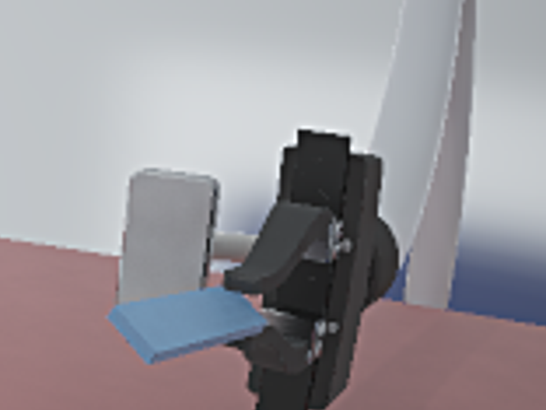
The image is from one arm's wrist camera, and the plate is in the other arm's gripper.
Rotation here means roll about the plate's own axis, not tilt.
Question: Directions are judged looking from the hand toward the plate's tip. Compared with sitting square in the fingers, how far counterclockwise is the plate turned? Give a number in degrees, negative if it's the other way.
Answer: 30.2
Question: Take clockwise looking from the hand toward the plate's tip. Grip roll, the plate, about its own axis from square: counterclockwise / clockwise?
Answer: counterclockwise
